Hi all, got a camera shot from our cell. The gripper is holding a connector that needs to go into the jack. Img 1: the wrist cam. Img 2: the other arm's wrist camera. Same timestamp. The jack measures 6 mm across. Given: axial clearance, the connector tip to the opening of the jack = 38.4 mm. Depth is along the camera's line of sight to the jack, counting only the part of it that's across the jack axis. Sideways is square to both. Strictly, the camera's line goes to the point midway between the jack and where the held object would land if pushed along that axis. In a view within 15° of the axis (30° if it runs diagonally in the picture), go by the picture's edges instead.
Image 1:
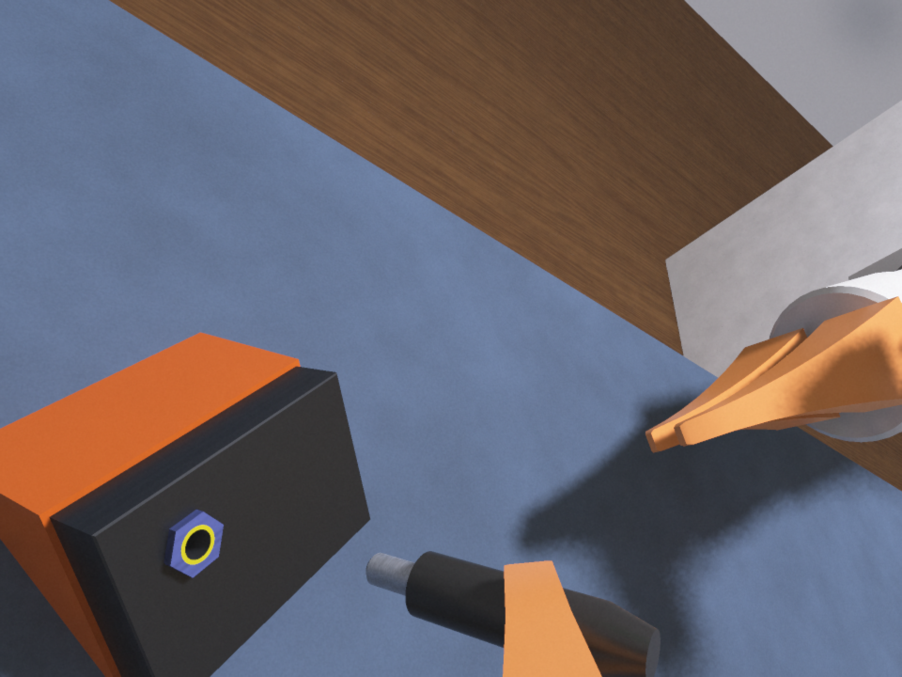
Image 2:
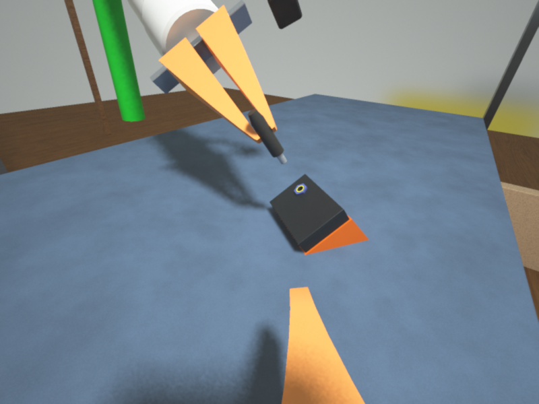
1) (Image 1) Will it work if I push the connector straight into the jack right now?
Not yet. Move the connector 6.7 mm toward the bottom of the picture and 4.1 mm nearer to the camera. Then push it straight in.
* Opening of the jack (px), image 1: (198, 544)
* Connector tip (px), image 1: (372, 567)
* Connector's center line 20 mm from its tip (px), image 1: (470, 598)
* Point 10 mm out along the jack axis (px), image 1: (231, 557)
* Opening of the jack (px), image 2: (300, 188)
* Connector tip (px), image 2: (284, 162)
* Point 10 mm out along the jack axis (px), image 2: (295, 181)
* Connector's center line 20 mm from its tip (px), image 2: (272, 143)
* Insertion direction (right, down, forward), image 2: [0.52, 0.60, 0.61]
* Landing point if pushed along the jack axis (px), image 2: (304, 192)
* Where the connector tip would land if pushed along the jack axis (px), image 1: (227, 517)
